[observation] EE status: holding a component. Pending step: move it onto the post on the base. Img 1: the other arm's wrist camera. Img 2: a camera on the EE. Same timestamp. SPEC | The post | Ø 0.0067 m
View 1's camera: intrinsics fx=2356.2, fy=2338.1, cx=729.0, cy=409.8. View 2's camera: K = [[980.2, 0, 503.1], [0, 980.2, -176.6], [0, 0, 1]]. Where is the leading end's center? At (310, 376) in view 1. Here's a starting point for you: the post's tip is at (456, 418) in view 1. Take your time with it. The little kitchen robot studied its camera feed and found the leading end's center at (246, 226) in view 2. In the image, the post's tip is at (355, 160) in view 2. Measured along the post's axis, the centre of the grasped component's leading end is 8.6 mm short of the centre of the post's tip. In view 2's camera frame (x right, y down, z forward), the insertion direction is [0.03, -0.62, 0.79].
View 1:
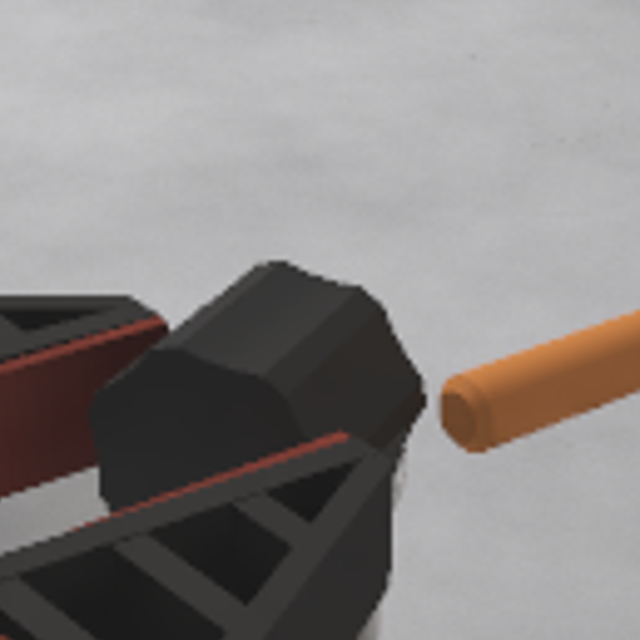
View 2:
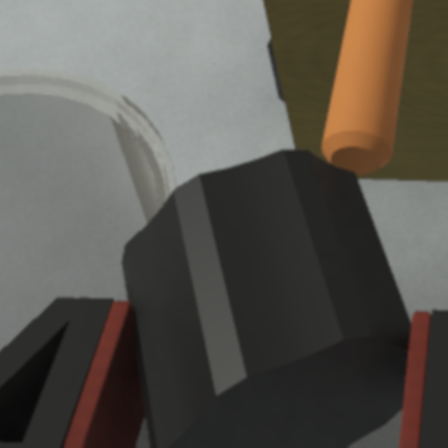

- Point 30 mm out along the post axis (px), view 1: (137, 537)
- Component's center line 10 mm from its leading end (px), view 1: (250, 431)
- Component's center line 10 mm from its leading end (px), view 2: (275, 335)
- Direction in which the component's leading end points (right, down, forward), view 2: [-0.41, -0.57, 0.71]
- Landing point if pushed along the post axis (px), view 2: (268, 138)
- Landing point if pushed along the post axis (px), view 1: (396, 347)

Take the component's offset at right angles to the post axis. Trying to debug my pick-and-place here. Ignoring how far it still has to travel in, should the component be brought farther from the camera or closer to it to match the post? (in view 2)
Farther

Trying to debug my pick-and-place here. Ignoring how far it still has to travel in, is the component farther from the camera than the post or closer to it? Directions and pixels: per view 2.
Closer

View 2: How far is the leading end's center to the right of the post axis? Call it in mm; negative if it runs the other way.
-8

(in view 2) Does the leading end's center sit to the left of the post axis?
Yes

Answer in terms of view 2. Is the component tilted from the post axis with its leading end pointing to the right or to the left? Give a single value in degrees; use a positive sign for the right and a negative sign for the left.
-26

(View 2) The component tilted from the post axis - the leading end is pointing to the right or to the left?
Left

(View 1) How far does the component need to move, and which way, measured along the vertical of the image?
7 mm toward the bottom

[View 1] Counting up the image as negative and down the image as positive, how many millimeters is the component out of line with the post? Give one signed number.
-7 mm
